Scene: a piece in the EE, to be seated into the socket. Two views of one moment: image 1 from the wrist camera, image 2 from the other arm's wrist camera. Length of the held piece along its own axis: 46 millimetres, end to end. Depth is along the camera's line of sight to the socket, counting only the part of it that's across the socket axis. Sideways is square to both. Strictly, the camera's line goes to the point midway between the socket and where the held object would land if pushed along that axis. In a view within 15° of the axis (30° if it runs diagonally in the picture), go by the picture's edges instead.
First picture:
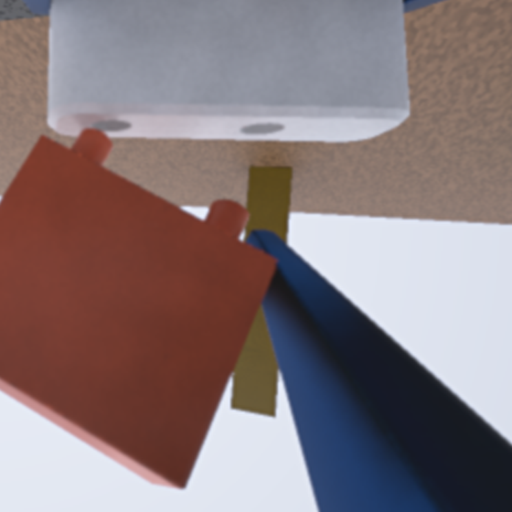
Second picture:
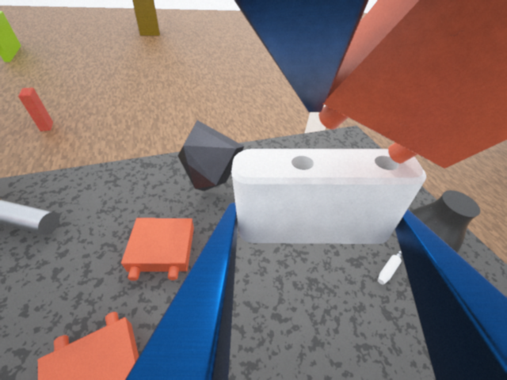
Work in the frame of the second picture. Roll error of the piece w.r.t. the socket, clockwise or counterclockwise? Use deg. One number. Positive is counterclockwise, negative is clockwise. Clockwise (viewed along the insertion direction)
-2.9

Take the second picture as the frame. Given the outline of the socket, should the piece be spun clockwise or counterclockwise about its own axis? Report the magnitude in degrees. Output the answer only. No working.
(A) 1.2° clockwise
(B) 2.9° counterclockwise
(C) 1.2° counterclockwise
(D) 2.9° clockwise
B

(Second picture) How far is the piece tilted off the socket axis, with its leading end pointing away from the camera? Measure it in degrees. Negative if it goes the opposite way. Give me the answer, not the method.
3.8

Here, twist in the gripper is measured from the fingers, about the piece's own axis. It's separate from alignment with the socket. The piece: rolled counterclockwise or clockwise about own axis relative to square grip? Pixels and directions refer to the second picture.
Clockwise

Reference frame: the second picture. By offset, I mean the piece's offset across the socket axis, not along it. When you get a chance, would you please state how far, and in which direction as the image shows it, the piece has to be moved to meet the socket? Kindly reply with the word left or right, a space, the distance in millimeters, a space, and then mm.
left 3.0 mm

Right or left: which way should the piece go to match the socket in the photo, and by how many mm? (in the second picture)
Left, 3.0 mm

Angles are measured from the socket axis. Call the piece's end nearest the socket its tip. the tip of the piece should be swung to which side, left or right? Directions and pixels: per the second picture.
right

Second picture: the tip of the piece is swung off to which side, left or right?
left

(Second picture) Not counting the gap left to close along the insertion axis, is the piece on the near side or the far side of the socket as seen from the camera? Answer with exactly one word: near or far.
far

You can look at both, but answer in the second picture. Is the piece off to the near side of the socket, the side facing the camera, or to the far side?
far
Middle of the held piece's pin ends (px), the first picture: [163, 172]
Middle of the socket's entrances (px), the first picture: [185, 127]
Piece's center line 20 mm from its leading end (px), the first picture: [114, 265]
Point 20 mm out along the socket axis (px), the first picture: [186, 240]
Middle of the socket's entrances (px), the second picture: [344, 162]
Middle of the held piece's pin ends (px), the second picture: [362, 139]
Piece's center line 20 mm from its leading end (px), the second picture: [428, 89]
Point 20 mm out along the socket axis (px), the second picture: [362, 102]
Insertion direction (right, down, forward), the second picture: [0.01, 0.70, 0.71]
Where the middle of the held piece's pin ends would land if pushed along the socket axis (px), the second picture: [355, 160]
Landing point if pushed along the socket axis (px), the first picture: [163, 128]

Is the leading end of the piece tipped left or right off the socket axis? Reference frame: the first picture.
Right

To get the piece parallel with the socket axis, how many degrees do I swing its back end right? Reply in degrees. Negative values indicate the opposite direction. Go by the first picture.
22.1

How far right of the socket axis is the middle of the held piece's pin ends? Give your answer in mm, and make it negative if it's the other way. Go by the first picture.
-3.8

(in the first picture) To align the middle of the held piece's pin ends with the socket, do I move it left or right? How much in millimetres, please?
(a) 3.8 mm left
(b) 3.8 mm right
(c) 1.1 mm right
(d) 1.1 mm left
b
